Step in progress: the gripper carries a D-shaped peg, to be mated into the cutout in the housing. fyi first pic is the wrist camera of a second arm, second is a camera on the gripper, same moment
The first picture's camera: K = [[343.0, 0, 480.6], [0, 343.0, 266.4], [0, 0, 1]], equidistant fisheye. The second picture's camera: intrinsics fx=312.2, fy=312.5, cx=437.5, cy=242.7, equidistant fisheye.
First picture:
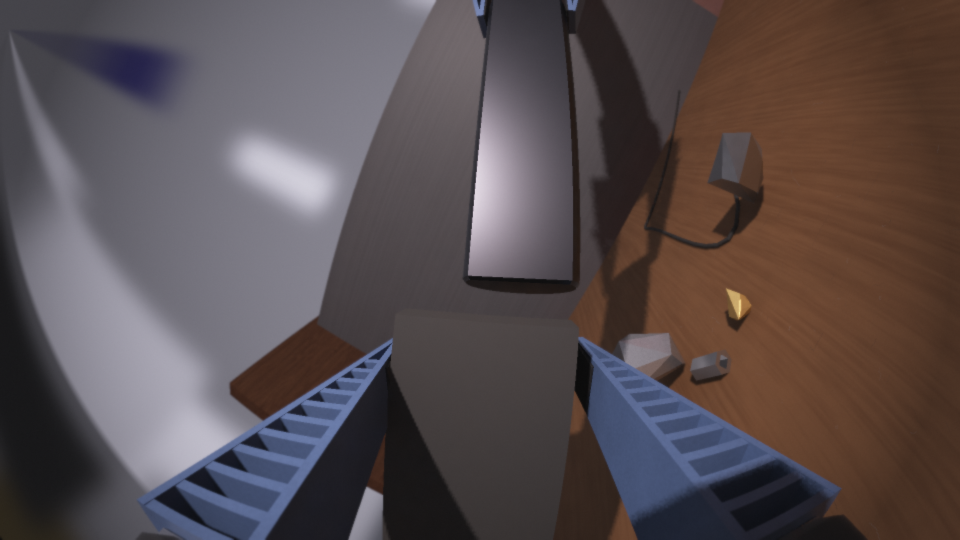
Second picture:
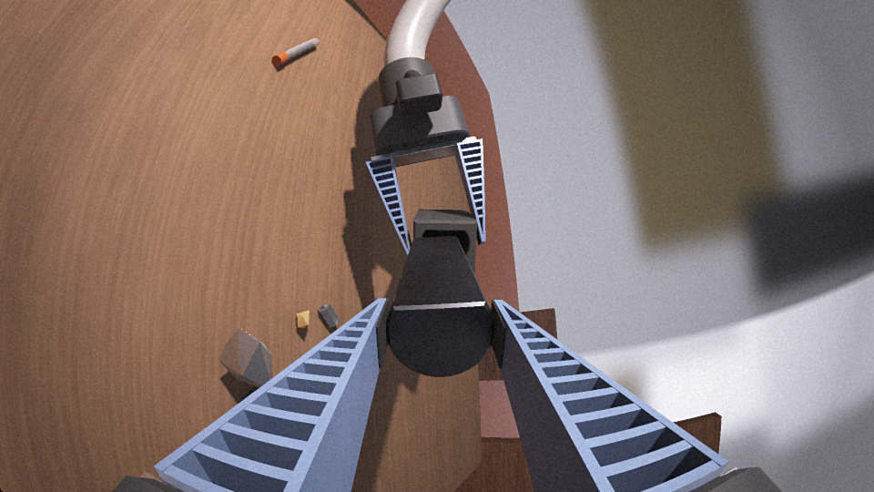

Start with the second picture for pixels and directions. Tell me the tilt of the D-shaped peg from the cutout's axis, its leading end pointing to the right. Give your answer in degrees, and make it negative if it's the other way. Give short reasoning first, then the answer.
Leading end at x=435, y=250
50 mm back along its center line: x=436, y=266
If it were straight, that would be at x=436, y=267
The difference has a component of 0.7 px to the right
At about 1.49 px/mm, that's 0.7 / 1.49 = 0.5 mm
Its tail end leans asin(0.5 / 50) = 1° that way, so its leading end points to the left
Final answer: -1
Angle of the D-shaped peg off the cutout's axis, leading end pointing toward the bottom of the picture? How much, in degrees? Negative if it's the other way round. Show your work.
Leading end at x=435, y=250
50 mm back along its center line: x=436, y=266
If it were straight, that would be at x=436, y=267
The difference has a component of 1.0 px toward the top of the picture
At about 1.43 px/mm, that's 1.0 / 1.43 = 0.7 mm
Its tail end leans asin(0.7 / 50) = 1° that way, so its leading end points toward the bottom of the picture
Final answer: 1
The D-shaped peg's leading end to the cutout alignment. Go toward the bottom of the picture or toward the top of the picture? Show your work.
Leading end at x=435, y=250, cutout at x=445, y=244
Gap along the axis ≈ 12.1 mm
Pushed straight in, it lands at x=435, y=247
Its miss has a component of 2.7 px toward the bottom of the picture
Scale that way ≈ 1.13 px/mm
Offset = 2.7 / 1.13 = 2.4 mm
Final answer: up
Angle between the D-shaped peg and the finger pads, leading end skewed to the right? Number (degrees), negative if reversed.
-1
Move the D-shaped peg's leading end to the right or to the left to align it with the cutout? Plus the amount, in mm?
right, 8.0 mm
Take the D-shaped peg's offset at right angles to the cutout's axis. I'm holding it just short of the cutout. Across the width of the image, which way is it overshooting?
To the left.
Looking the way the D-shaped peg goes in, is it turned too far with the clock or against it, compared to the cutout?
Against it
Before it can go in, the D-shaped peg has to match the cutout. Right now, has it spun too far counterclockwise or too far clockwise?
counterclockwise
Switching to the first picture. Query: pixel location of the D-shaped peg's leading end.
x=520, y=286
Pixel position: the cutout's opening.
x=494, y=318
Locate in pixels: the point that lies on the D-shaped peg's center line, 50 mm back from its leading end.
x=526, y=161
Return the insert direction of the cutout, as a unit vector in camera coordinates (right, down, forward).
[-0.09, 0.98, -0.20]
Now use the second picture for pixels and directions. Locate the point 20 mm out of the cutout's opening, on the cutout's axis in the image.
x=445, y=250
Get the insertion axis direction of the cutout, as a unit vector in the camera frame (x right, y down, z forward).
[-0.01, -0.20, 0.98]
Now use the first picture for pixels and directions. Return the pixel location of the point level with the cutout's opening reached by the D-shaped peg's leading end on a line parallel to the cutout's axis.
x=518, y=320
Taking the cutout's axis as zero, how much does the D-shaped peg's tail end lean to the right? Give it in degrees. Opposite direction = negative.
-1
